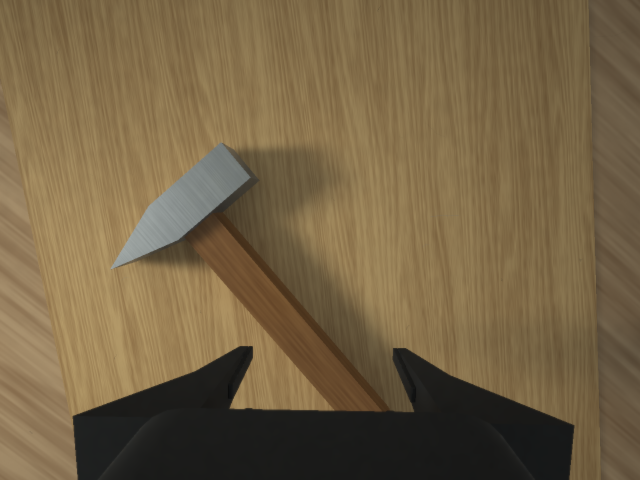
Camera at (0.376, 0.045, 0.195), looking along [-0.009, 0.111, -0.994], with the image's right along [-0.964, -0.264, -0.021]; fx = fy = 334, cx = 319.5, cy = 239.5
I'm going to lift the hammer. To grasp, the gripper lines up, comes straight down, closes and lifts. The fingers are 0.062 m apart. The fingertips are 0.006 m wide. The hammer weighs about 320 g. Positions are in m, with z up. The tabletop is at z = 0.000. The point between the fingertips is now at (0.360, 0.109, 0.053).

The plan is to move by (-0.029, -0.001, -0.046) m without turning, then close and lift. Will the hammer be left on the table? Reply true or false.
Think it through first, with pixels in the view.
Open fingertips: (318, 328) and (425, 330)
Their height above the table: 0.007 m
Way in: a finger hits the hammer at (317, 339).
Answer: true

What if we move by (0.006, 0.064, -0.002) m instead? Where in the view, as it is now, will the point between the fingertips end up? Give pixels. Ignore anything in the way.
(275, 471)

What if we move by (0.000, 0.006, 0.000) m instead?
(318, 366)
